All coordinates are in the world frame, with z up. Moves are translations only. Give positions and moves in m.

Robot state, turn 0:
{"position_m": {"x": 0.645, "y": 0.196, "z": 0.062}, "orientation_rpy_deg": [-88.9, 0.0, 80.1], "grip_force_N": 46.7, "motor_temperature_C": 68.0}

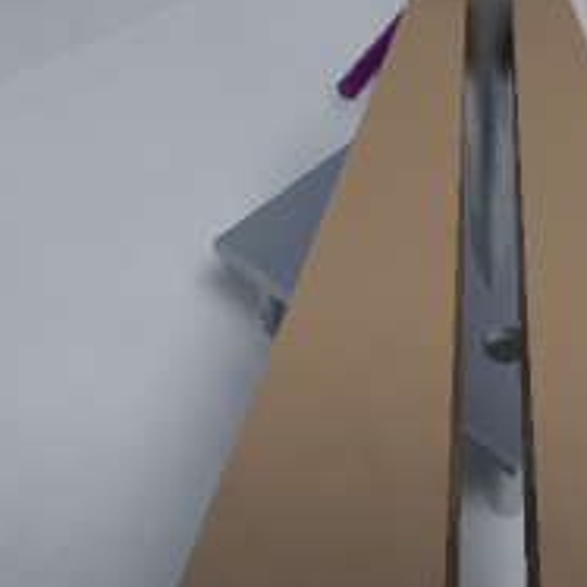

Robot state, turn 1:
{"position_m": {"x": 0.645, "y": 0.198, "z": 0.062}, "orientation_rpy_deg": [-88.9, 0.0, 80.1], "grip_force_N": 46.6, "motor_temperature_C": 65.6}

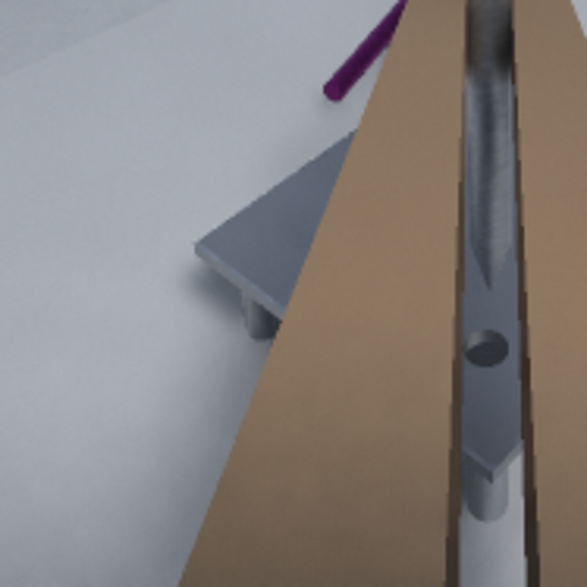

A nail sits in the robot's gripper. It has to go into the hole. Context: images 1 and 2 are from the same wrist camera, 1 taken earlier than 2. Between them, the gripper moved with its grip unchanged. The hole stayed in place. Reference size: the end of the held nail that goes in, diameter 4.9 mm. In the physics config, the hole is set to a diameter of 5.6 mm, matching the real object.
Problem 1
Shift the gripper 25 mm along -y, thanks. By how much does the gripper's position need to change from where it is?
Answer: {"x": 0.000, "y": -0.025, "z": 0.000}
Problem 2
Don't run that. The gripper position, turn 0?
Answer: {"x": 0.645, "y": 0.196, "z": 0.062}
